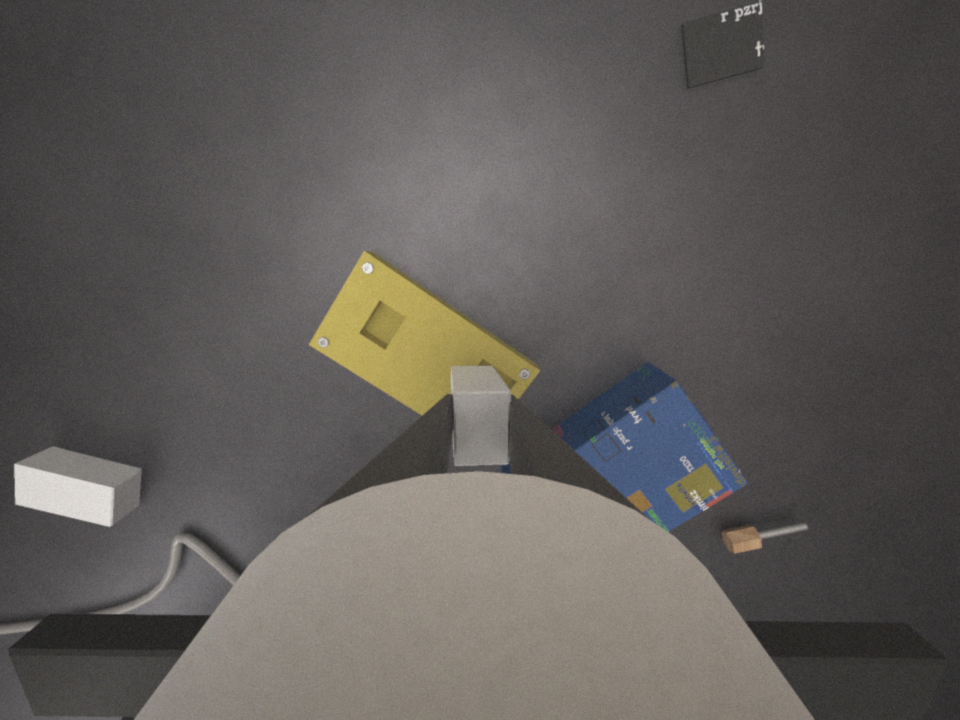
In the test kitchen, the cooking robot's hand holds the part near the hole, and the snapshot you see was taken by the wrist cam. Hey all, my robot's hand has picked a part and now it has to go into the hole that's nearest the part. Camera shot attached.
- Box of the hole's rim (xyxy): [451, 358, 517, 423]
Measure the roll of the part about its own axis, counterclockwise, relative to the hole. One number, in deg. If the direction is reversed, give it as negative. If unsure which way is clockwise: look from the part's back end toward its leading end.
34
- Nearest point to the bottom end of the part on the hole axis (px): (484, 405)
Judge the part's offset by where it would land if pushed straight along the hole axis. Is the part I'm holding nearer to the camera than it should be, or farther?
It's nearer than it should be.
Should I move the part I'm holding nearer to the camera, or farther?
I should move it farther.
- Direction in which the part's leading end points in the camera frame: [-0.09, -0.15, 0.98]
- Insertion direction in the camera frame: [0.00, -0.27, 0.96]
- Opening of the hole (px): (484, 391)
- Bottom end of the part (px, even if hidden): (471, 393)
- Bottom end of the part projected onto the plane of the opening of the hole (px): (472, 380)
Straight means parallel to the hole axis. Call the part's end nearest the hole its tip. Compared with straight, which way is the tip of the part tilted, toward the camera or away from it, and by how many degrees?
Away from the camera, 7°
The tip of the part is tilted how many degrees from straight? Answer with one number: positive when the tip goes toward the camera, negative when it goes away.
-7°
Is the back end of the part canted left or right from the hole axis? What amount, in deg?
5° right
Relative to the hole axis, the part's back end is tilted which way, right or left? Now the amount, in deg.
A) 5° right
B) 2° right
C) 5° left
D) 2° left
A
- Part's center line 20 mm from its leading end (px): (475, 404)
